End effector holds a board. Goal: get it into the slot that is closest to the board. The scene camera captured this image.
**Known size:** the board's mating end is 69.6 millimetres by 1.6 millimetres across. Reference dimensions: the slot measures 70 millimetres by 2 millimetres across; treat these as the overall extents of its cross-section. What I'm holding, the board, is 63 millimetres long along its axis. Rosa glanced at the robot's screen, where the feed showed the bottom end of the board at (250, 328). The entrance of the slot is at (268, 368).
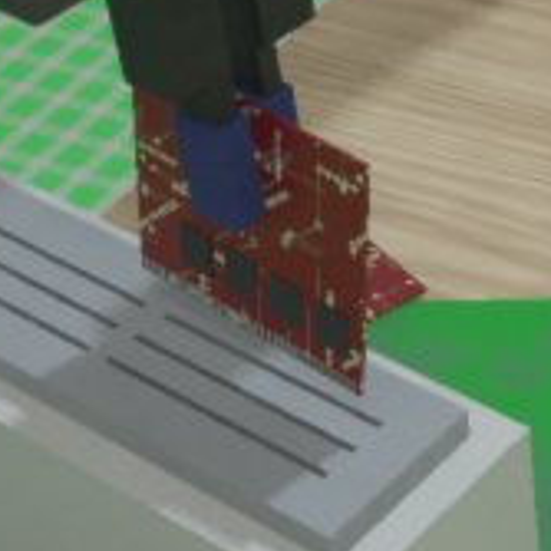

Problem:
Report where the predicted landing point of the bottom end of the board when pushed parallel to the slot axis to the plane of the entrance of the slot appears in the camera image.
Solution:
(258, 372)
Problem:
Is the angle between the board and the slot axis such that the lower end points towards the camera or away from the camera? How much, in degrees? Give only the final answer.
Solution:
towards, 1°
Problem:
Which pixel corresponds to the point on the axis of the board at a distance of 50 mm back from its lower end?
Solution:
(246, 151)
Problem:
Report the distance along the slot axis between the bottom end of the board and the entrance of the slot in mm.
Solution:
14 mm
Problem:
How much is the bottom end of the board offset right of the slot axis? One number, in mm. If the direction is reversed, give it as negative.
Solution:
-3
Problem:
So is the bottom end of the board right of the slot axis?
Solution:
no
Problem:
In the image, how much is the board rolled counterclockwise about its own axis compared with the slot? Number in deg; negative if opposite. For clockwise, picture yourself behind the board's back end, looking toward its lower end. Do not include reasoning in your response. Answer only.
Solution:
-1
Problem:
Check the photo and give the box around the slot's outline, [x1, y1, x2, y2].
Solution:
[162, 313, 381, 426]
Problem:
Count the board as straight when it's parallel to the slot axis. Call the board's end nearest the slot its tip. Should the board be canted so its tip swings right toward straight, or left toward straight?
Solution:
Right
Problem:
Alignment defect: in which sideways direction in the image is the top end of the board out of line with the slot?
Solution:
Right
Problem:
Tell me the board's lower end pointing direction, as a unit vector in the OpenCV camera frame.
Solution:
[-0.11, 0.81, 0.57]
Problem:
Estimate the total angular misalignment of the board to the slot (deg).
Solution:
7°
